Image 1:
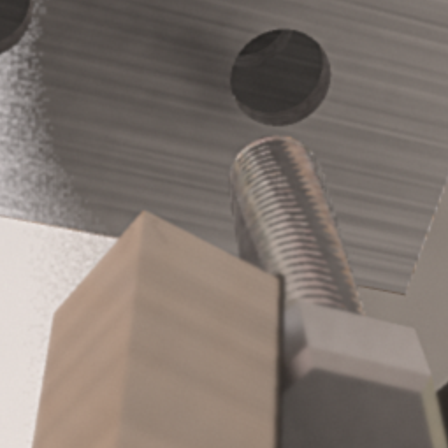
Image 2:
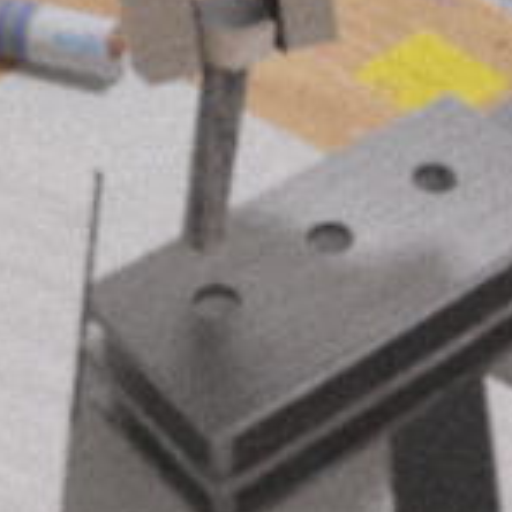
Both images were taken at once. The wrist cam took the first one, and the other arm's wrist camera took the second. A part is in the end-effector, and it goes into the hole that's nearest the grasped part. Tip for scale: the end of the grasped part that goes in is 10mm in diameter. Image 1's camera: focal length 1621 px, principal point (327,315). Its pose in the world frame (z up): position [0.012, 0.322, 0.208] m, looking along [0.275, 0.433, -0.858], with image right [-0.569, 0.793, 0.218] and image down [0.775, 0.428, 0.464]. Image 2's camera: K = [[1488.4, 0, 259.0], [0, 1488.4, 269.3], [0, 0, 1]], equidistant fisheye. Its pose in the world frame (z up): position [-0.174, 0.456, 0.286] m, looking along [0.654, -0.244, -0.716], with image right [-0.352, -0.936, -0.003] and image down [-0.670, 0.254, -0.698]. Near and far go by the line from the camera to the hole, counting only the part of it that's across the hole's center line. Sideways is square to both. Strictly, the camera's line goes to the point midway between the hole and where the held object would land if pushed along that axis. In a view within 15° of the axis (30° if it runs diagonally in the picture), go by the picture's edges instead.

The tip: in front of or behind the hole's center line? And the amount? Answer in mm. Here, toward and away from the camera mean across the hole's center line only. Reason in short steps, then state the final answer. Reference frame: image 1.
Image 1: tip at (275,178), hole at (280,78)
Image 2: tip at (201,240), hole at (216,301)
Let g be the gap along the axis, d the offset away from image 1's camera, and s the offset to the right in image 1
s ≈ -5.6 mm
In image 1 it looks 8.7 mm out along the axis: 0.39 g + 0.92 d + 0.04 s = 8.7
In image 2 it looks 13.8 mm out along the axis: 0.68 g + 0.14 d - 0.72 s = 13.8
Solving: g = 13.6 mm, d = 4.0 mm
Final answer: 4.0 mm behind
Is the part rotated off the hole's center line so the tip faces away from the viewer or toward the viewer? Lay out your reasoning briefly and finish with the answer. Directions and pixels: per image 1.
If it were straight, the part would be seen about 26° from end-on
It's seen about 19° from end-on
Its tail end leans 26 - 19 = 7° toward the viewer, so its tip points away from the viewer
Final answer: Away
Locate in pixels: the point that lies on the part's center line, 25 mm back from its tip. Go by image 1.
(295,268)
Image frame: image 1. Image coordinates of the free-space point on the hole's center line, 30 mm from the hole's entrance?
(342,185)
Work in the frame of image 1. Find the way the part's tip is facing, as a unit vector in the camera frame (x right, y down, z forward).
[-0.10, -0.40, 0.91]
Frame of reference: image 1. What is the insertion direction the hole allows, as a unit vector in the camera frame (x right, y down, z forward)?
[-0.22, -0.46, 0.86]
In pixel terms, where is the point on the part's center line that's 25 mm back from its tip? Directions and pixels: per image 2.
(213,152)
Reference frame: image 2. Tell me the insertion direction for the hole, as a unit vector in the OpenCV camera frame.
[0.00, 0.70, 0.72]
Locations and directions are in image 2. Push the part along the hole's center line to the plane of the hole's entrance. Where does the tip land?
(203,282)
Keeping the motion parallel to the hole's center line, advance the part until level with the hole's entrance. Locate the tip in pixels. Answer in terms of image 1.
(252,131)
